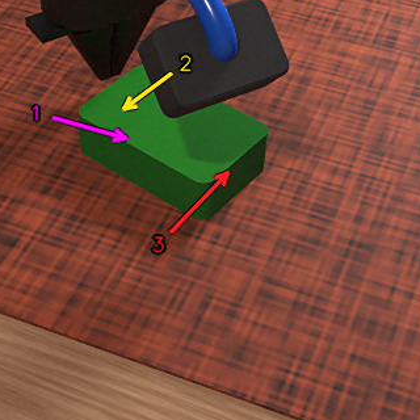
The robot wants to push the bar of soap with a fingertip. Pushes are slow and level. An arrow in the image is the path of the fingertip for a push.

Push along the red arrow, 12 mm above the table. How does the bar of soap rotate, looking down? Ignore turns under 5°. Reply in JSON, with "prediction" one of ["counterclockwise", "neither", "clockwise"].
{"prediction": "counterclockwise"}
